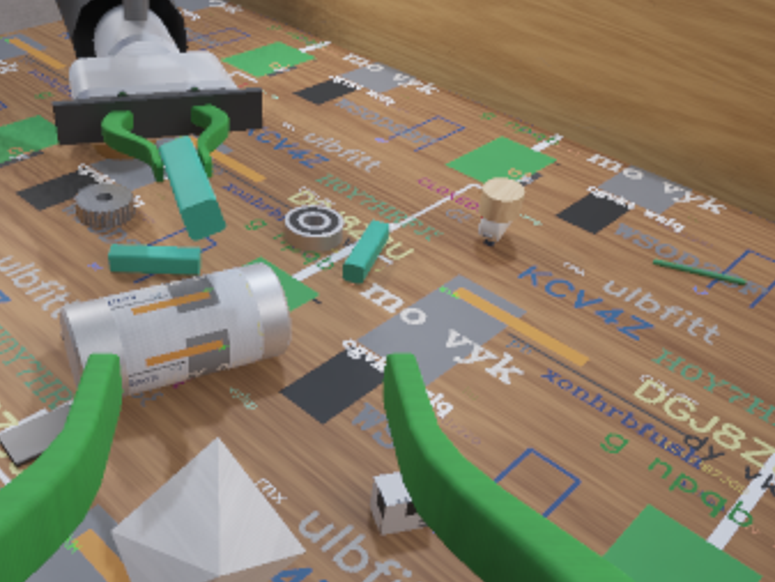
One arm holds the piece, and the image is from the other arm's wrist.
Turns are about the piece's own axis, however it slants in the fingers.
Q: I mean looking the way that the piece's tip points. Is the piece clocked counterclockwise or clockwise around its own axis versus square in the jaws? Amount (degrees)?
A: clockwise, 17 degrees
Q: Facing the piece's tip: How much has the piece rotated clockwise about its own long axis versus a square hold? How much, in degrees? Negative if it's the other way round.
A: -17
